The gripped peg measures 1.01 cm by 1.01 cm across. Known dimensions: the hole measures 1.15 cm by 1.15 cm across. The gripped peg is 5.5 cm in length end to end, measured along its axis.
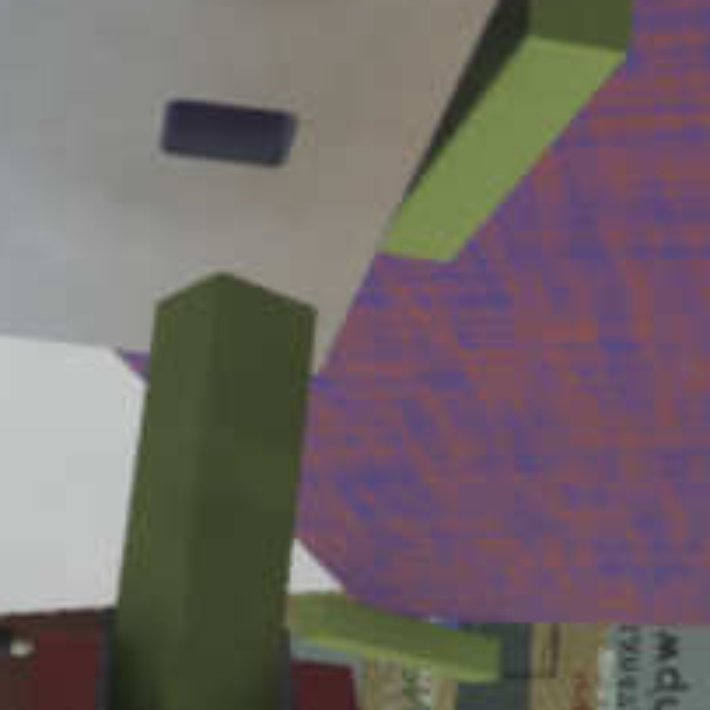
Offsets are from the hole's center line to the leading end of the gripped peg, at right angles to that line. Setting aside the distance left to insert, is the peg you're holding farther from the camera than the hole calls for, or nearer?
Nearer
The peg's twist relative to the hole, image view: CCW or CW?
CW
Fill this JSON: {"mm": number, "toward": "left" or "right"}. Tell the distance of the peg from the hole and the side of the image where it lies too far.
{"mm": 2.1, "toward": "right"}
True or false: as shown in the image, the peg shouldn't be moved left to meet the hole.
False
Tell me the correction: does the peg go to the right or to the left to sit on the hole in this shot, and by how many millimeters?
To the left, 2.1 millimeters
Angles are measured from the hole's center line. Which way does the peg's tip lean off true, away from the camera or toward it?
Away
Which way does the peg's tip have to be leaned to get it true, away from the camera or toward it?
Toward
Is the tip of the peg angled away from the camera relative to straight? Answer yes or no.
yes
